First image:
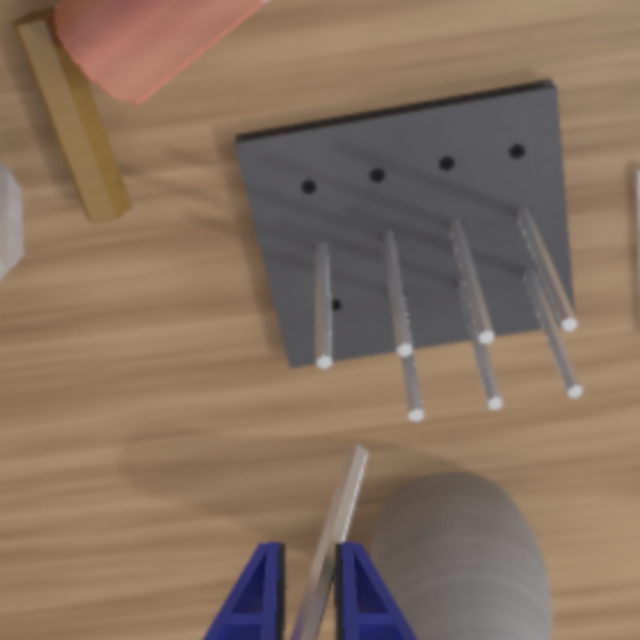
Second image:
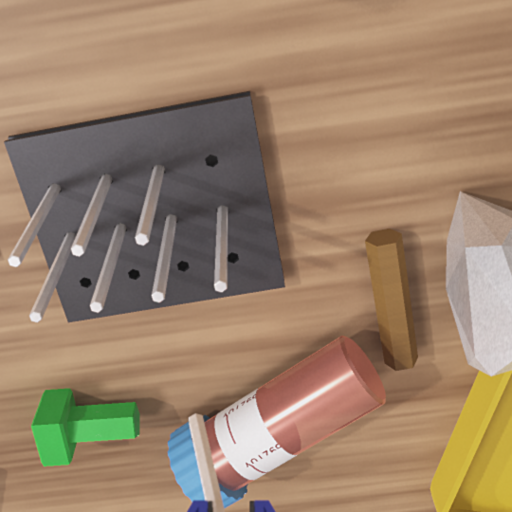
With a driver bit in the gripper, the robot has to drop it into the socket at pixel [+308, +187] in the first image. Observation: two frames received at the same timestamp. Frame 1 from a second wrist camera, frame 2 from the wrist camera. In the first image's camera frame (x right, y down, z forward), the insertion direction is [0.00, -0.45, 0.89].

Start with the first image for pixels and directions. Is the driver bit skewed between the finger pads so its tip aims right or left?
right
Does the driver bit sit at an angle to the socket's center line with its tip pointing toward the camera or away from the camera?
away
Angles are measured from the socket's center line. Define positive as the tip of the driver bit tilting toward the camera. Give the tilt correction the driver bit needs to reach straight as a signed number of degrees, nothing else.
8
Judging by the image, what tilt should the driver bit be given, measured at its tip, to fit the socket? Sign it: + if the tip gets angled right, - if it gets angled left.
-12°
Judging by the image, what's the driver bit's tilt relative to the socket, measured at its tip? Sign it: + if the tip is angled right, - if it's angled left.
12°
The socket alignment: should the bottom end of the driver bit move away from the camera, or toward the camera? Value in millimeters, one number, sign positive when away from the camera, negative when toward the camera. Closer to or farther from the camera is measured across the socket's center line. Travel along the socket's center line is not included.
-6.9
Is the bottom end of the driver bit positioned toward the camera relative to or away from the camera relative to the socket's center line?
away
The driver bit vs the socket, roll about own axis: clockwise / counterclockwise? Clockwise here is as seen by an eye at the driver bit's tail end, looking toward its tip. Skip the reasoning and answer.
clockwise
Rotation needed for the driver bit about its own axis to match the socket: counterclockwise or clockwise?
counterclockwise
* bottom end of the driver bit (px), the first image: (357, 452)
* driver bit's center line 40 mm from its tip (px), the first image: (306, 630)
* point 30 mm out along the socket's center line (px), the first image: (308, 249)
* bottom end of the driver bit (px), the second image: (195, 418)
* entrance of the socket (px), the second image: (232, 257)
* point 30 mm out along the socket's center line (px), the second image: (233, 306)
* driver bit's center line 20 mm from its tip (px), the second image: (212, 494)
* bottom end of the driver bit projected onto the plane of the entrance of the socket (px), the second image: (207, 240)
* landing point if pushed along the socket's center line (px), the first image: (342, 210)
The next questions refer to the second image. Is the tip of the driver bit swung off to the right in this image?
No.
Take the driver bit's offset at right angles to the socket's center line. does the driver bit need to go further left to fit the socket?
no
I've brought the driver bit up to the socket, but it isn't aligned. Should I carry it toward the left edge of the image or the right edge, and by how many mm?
The right edge, 8.7 mm
